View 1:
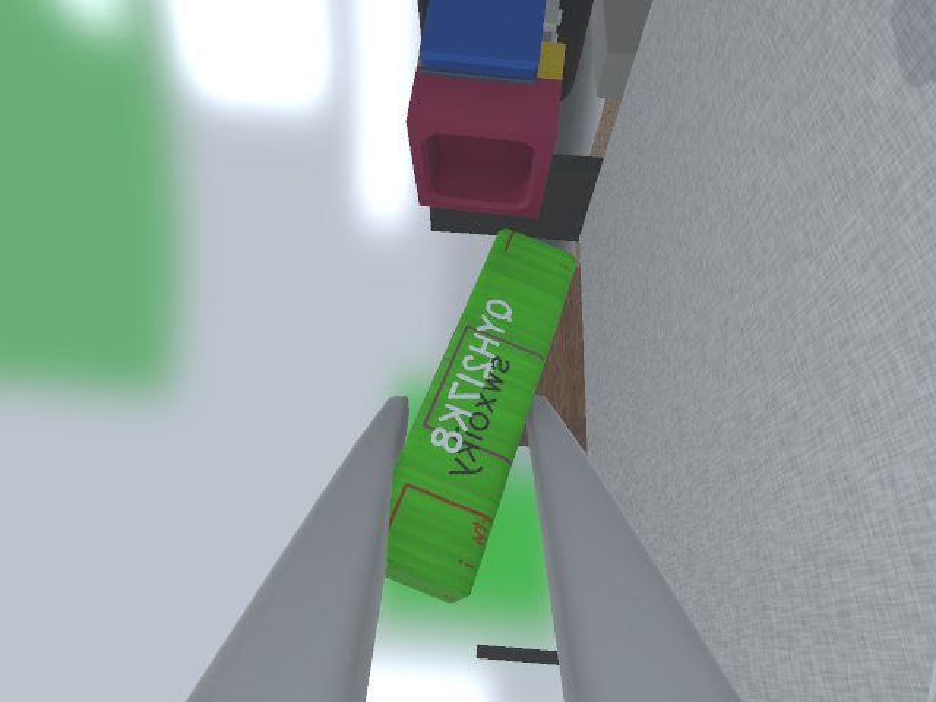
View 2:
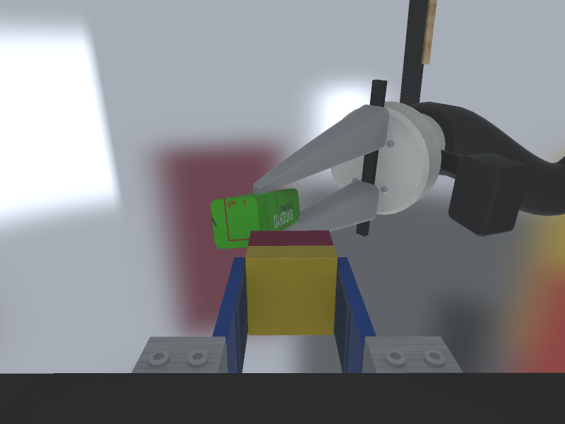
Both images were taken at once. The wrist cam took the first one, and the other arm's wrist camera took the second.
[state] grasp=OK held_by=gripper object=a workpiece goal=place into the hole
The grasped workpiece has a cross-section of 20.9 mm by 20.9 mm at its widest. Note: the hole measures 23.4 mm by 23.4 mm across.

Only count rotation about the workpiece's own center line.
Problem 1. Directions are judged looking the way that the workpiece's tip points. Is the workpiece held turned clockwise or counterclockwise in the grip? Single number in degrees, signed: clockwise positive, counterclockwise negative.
12
